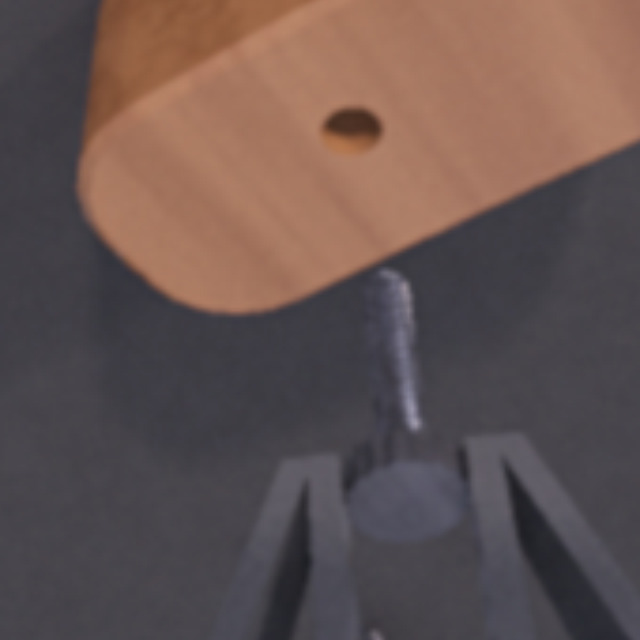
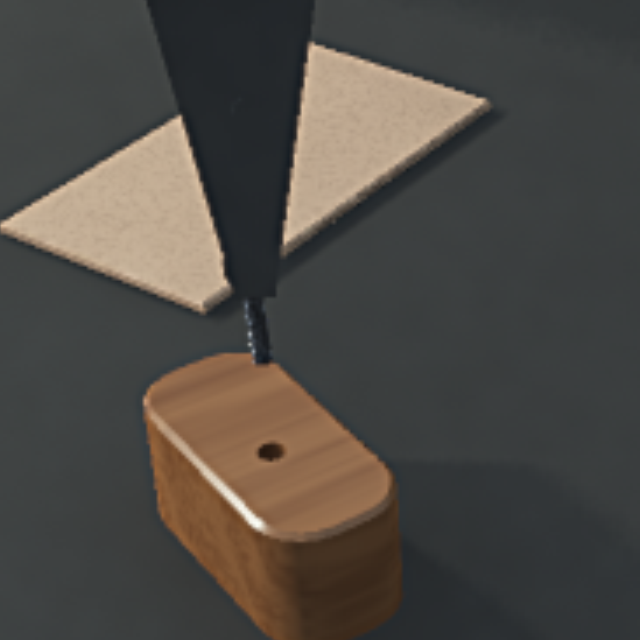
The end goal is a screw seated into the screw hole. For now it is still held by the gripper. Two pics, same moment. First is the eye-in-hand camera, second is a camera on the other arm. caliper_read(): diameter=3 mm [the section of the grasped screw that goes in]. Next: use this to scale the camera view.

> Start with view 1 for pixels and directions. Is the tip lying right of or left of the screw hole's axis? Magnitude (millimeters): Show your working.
Tip at (384, 288), screw hole at (351, 131)
Gap along the axis ≈ 16.7 mm
Pushed straight in, it lands at (365, 132)
Its miss has a component of 13.7 px right
Scale that way ≈ 13.75 px/mm
Offset = 13.7 / 13.75 = 1.0 mm
Final answer: 1.0 mm right

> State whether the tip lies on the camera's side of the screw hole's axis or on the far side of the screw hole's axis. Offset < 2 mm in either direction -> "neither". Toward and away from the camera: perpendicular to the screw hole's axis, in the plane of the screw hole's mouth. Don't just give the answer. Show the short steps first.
View 1: tip at (384, 288), screw hole at (351, 131)
View 2: tip at (263, 360), screw hole at (271, 451)
Let g be the gap along the axis, d the offset away from view 1's camera, and s the offset to the right in view 1
s ≈ 1.0 mm
In view 1 it looks 10.4 mm out along the axis: 0.61 g + 0.79 d - 0.01 s = 10.4
In view 2 it looks 13.8 mm out along the axis: 0.79 g + 0.01 d + 0.62 s = 13.8
Solving: g = 16.7 mm, d = 0.3 mm
Final answer: neither

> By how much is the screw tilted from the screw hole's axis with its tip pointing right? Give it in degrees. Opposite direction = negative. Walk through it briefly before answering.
Tip at (384, 288)
10 mm back along its center line: (396, 398)
If it were straight, that would be at (398, 403)
The difference has a component of 0.6 px left
At about 16.69 px/mm, that's 0.6 / 16.69 = 0.0 mm
Its tail end leans asin(0.0 / 10) = 0° that way
Final answer: 0

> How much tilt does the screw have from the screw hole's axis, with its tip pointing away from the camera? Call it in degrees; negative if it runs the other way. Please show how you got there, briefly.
Tip at (384, 288)
10 mm back along its center line: (396, 398)
If it were straight, that would be at (398, 403)
The difference has a component of 4.8 px towards the camera
At about 10.94 px/mm, that's 4.8 / 10.94 = 0.4 mm
Its tail end leans asin(0.4 / 10) = 2° that way, so its tip points away from the camera
Final answer: 2
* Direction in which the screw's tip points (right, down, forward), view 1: [-0.09, -0.81, 0.57]
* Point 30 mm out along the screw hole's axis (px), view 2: (254, 291)
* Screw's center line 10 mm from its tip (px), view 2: (254, 306)
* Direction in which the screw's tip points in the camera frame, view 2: [0.01, 0.79, 0.62]
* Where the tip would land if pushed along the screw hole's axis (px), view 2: (272, 447)
